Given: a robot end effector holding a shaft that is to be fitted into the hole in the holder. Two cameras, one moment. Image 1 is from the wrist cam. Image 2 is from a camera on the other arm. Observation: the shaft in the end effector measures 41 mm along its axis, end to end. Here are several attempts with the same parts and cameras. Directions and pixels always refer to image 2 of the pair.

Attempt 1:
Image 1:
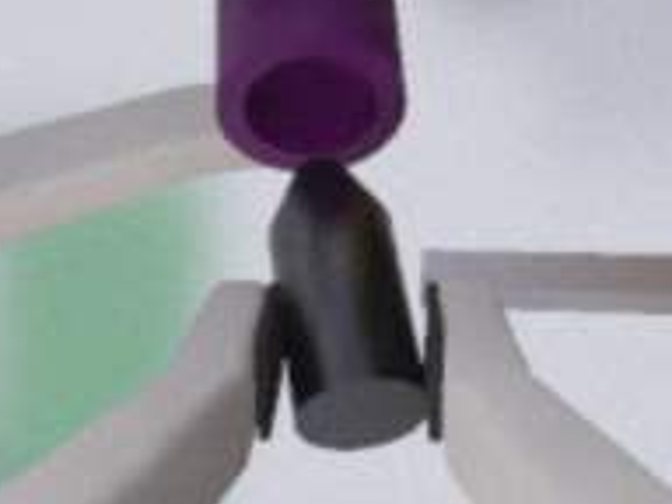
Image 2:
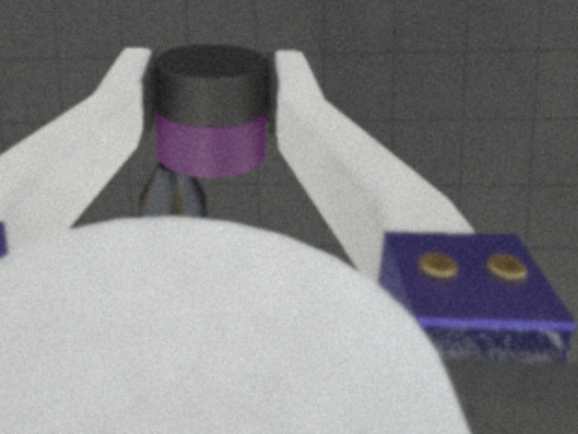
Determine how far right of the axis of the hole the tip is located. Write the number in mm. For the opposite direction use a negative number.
-9.5
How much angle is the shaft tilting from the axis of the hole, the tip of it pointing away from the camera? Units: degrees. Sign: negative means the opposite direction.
-5.4
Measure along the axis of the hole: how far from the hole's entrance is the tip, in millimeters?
3.8 mm

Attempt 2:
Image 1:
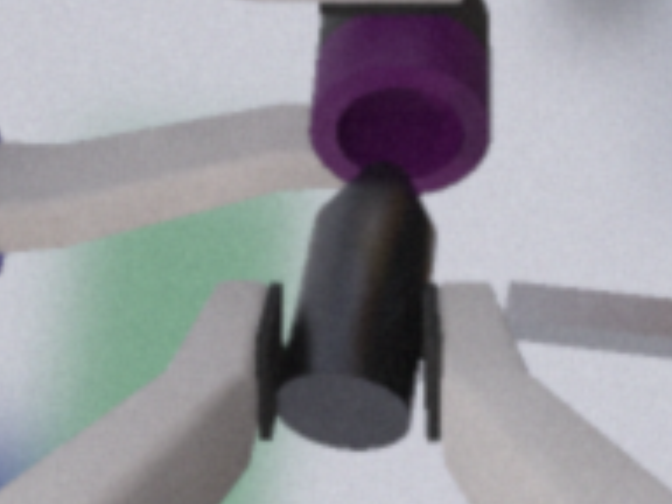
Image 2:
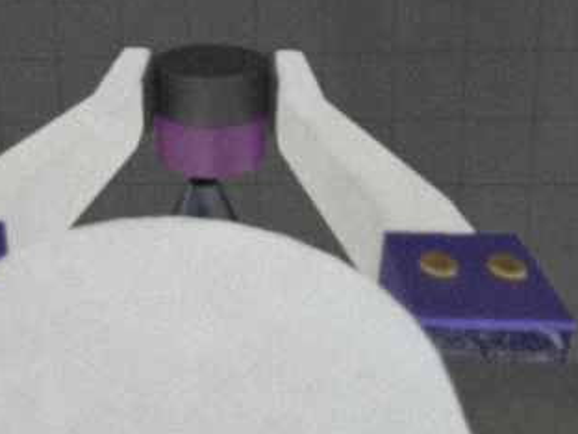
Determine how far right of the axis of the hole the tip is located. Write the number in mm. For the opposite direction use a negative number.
-1.7
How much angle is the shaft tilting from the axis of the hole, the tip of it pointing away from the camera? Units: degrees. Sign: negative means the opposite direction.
5.3
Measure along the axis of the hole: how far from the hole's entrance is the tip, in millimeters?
7.2 mm

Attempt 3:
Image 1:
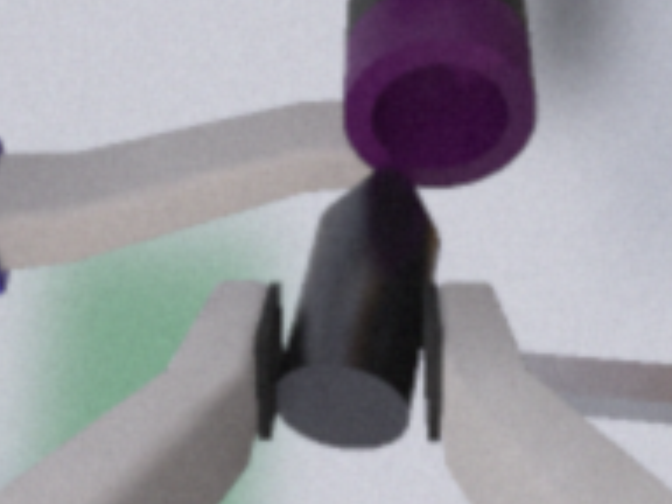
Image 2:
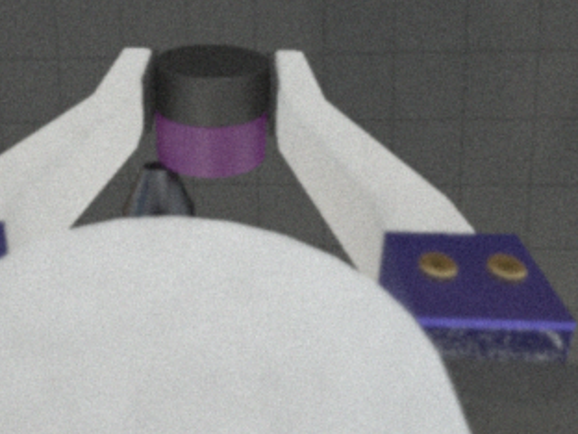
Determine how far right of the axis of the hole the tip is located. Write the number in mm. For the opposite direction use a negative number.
-12.8
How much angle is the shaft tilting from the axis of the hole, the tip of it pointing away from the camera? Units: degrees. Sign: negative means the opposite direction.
8.7
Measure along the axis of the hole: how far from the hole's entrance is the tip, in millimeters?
0.7 mm

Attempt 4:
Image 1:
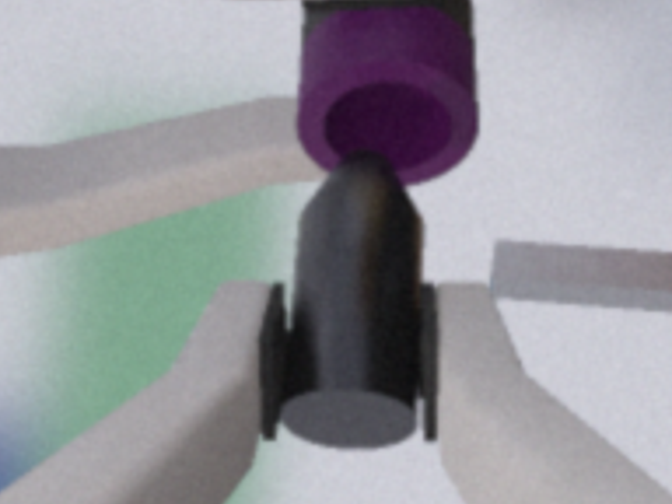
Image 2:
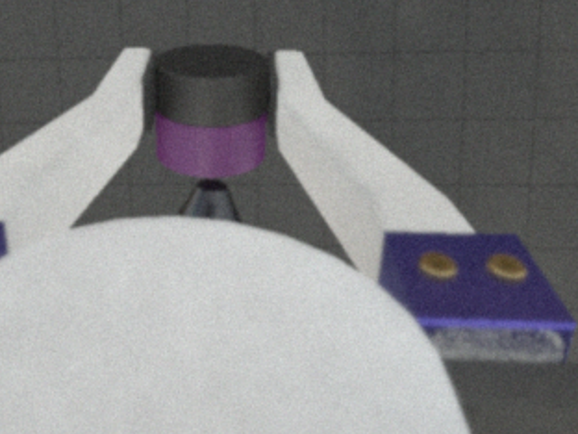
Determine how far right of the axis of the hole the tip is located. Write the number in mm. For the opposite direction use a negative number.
0.4
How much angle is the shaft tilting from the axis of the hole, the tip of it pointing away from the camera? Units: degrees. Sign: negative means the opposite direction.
2.3
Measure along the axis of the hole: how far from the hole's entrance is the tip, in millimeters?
7.6 mm
